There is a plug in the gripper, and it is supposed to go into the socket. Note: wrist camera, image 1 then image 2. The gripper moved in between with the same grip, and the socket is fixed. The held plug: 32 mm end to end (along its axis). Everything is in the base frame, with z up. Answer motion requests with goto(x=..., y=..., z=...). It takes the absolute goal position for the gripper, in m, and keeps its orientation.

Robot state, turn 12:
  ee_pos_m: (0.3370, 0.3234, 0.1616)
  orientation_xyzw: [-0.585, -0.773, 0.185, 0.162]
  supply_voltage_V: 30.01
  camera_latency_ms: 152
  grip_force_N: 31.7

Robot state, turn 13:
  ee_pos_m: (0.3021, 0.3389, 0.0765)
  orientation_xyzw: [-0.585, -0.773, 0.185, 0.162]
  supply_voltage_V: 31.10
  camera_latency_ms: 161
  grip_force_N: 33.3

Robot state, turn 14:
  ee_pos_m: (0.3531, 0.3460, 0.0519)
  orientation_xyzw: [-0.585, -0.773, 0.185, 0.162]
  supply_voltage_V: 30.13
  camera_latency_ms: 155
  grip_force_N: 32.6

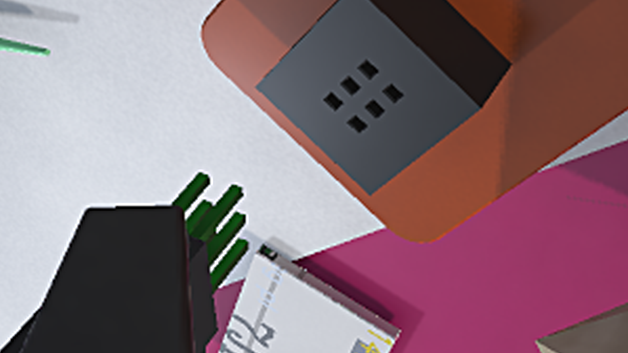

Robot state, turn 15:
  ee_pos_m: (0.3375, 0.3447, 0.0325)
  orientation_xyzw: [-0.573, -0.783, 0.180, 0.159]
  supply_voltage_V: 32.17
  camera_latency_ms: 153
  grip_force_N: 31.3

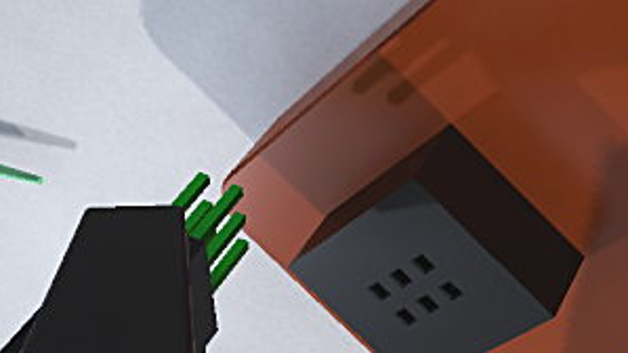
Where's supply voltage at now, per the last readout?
32.17 V
